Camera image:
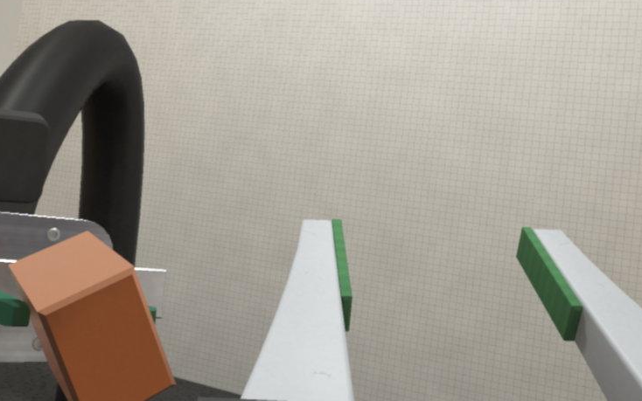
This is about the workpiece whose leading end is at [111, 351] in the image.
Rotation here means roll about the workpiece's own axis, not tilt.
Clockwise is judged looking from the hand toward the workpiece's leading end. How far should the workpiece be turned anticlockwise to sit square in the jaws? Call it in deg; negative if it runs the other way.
+29.4
